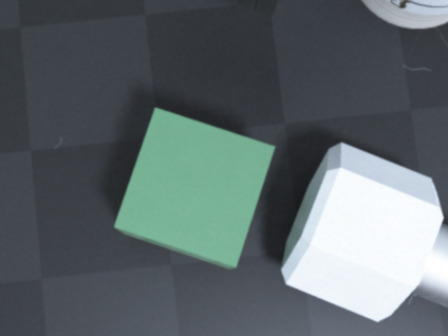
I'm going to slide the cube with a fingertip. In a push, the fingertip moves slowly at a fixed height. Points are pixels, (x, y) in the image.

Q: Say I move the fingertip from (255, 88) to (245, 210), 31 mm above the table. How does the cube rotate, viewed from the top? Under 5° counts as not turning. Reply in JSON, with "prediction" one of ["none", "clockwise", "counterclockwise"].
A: {"prediction": "clockwise"}
